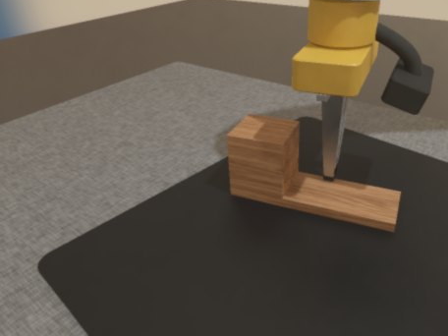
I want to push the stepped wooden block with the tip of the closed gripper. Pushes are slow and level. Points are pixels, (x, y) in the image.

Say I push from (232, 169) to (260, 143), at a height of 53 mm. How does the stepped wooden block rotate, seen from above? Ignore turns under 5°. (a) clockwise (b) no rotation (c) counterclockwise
a
